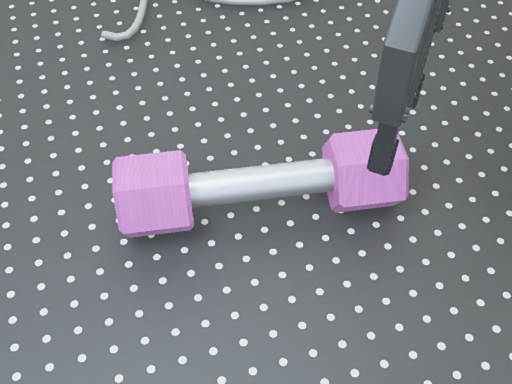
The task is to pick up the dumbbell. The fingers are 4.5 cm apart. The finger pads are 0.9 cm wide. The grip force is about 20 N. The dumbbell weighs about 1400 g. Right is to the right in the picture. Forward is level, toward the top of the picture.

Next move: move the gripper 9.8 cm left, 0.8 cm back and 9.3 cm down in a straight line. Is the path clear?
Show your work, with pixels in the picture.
Path of the gripper's tip: (393, 132) to (218, 241)
Height above the table: 12.0 cm to 2.7 cm
Nothing is in the way.
Answer: Yes.
